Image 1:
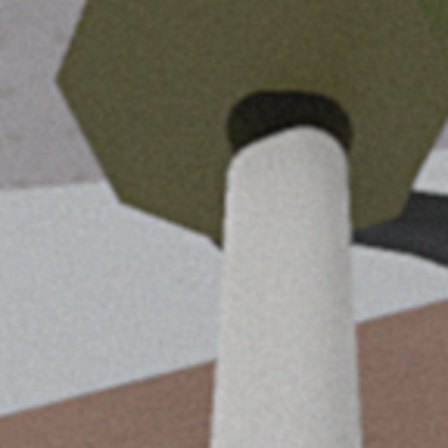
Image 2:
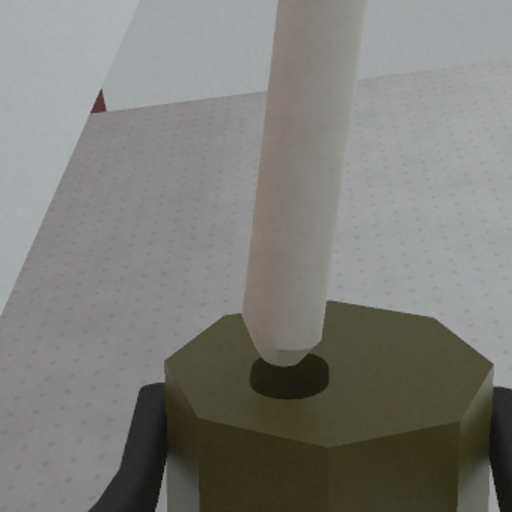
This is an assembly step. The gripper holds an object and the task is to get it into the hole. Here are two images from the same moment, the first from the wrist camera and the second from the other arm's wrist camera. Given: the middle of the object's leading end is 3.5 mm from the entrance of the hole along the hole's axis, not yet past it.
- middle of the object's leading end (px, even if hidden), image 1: [287, 158]
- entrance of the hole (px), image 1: [289, 131]
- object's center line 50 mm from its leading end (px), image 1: [286, 384]
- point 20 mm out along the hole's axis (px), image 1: [272, 226]
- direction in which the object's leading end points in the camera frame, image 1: [0.01, -0.41, 0.91]
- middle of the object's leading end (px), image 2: [278, 350]
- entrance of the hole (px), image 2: [289, 374]
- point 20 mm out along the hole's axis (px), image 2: [290, 235]
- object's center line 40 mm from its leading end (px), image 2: [313, 72]
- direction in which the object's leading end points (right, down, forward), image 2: [-0.12, 0.96, 0.26]
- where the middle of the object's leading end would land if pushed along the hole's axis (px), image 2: [278, 374]
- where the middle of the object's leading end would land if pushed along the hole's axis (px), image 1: [290, 143]
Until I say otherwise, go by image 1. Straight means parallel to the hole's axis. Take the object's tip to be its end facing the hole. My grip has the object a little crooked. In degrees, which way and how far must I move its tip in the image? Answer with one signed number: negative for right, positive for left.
-4°
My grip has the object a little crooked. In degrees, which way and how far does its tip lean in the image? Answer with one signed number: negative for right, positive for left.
4°
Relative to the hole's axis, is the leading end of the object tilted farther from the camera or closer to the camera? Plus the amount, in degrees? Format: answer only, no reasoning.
farther, 7°
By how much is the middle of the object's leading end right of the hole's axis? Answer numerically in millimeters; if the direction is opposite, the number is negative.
0
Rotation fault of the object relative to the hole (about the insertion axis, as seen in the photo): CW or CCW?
CCW
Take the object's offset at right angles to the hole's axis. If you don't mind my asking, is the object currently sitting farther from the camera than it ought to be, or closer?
farther
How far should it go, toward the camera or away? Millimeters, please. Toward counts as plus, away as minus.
+2 mm
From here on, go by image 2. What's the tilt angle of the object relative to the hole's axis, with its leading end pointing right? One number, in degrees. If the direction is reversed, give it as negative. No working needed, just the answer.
-6
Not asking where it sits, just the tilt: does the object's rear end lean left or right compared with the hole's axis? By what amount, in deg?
right, 6°
